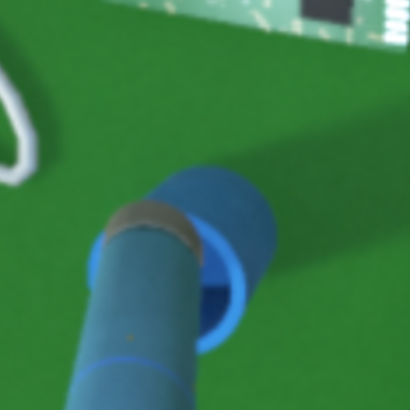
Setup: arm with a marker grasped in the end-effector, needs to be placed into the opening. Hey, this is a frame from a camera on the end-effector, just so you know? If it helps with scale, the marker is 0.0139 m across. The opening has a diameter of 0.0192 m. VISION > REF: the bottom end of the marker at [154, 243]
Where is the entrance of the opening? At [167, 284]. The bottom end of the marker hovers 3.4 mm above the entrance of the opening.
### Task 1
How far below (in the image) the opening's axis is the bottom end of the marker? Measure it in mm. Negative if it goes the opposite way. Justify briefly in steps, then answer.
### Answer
Leading end at [154, 243], opening at [167, 284]
Gap along the axis ≈ 3.4 mm
Pushed straight in, it lands at [158, 239]
Its miss has a component of 45.1 px up in the image
Scale that way ≈ 6.59 px/mm
Offset = 45.1 / 6.59 = 6.8 mm
=> -6.8
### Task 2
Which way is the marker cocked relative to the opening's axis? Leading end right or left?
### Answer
Left
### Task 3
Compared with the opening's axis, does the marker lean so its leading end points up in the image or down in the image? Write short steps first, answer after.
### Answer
Leading end at [154, 243]
50 mm back along its center line: [137, 374]
If it were straight, that would be at [80, 317]
The difference has a component of 62.1 px down in the image
At about 8.21 px/mm, that's 62.1 / 8.21 = 7.6 mm
Its back end leans asin(7.6 / 50) = 9° that way, so its leading end points up in the image
=> Up
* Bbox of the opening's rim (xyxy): [102, 221, 231, 343]
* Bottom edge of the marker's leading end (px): [161, 281]
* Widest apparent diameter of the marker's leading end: 86 px
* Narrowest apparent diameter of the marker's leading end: 73 px
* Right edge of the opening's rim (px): [231, 281]
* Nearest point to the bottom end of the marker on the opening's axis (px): [164, 288]
